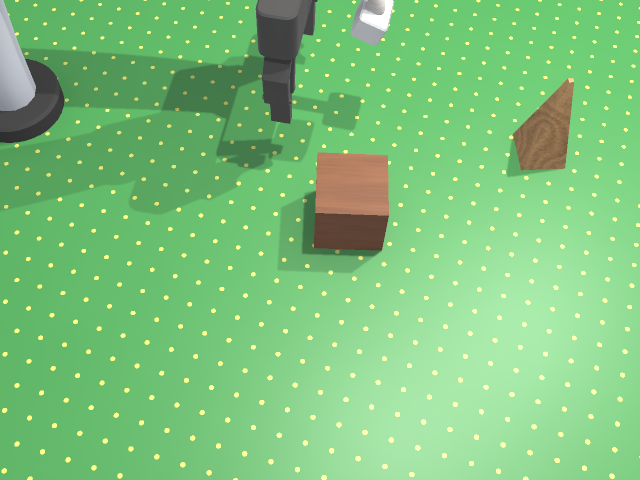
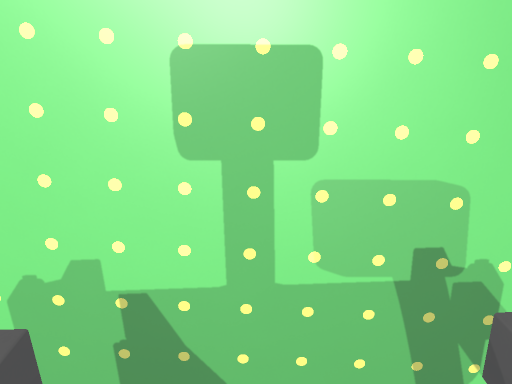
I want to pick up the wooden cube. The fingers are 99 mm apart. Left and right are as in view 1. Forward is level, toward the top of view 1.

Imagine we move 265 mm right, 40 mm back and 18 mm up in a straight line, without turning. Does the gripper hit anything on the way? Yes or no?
No
